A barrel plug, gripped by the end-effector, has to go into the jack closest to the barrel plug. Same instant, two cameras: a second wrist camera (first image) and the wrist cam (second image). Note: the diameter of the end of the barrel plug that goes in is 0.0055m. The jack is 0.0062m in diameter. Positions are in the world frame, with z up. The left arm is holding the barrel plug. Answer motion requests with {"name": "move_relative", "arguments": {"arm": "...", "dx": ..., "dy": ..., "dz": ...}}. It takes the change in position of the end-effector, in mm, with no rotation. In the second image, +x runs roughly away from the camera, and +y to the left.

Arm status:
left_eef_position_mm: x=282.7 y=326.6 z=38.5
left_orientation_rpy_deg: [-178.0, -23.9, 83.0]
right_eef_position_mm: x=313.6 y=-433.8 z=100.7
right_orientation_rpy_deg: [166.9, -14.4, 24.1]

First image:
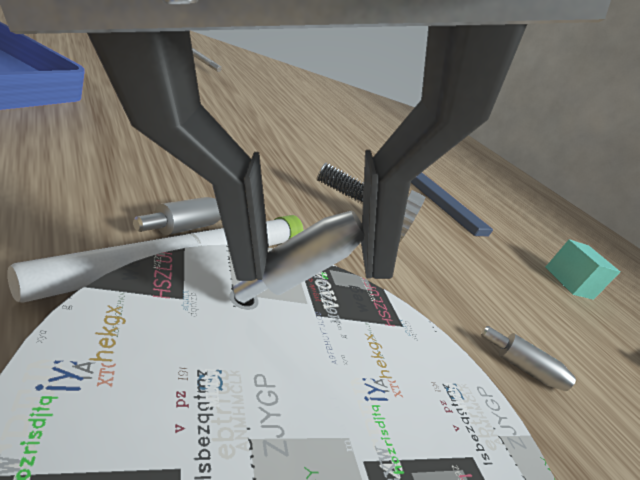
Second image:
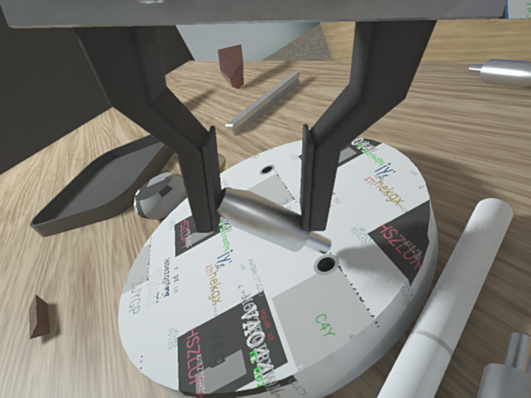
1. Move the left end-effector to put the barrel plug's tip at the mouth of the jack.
{"name": "move_relative", "arguments": {"arm": "left", "dx": -3.2, "dy": 2.9, "dz": -3.7}}
